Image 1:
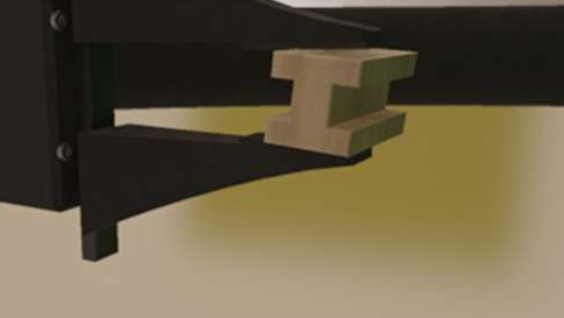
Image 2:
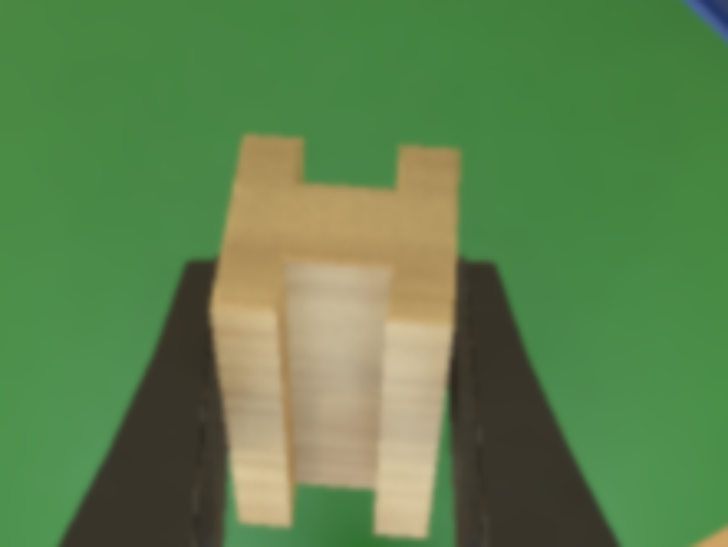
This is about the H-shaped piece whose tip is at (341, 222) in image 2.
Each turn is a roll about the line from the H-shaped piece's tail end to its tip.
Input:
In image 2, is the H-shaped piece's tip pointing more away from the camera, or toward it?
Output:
Toward
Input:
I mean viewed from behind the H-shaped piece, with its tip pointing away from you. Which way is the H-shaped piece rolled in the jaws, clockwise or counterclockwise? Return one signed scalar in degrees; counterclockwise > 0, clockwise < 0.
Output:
5
